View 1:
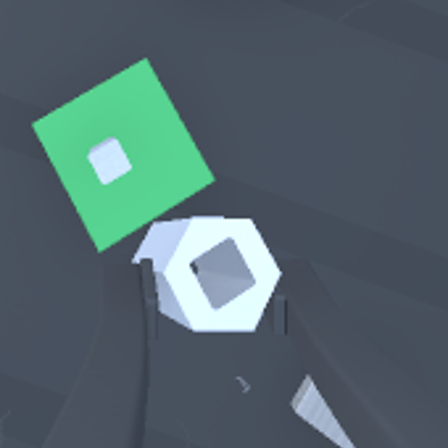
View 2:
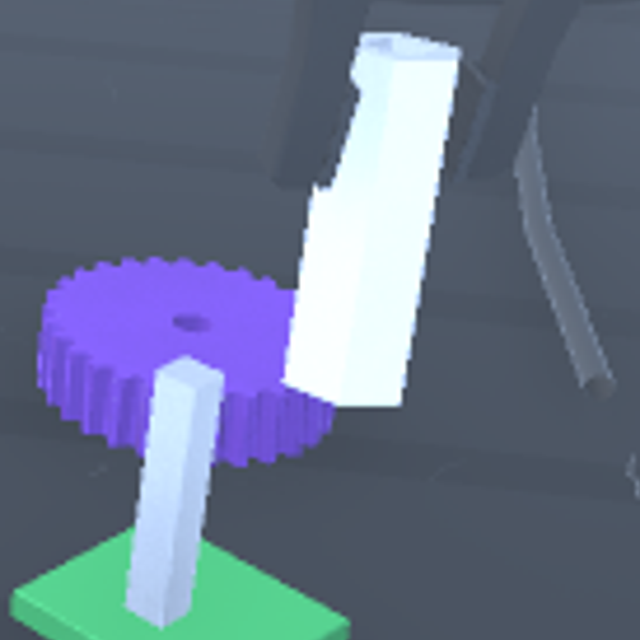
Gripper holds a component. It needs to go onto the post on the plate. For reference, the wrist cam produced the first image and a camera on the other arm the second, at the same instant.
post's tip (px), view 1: (109, 162)
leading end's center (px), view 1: (174, 264)
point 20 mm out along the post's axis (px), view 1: (111, 167)
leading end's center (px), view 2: (343, 384)
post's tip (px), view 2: (190, 372)
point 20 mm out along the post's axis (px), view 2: (210, 231)
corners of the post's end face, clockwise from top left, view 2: (155, 370), (185, 355), (226, 375), (195, 390)
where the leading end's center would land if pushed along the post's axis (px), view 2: (334, 436)
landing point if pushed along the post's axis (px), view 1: (170, 258)

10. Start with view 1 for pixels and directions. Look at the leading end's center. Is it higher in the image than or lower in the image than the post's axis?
lower

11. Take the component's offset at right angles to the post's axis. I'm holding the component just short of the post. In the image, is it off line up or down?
down

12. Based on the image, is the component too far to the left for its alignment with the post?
No

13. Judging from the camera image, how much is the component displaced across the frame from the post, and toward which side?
12 mm toward the right

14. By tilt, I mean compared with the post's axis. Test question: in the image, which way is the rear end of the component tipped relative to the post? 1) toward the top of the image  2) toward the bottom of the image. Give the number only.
1

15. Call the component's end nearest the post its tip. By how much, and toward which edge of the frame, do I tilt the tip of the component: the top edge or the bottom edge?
7.2° toward the top edge

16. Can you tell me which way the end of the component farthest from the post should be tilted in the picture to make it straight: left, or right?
Left

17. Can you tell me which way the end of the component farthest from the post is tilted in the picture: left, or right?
Right

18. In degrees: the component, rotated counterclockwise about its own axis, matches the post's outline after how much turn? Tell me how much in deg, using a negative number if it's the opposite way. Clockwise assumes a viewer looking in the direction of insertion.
1.2

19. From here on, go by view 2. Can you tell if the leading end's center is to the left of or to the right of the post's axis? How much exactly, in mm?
18 mm right

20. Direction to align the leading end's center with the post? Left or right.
left
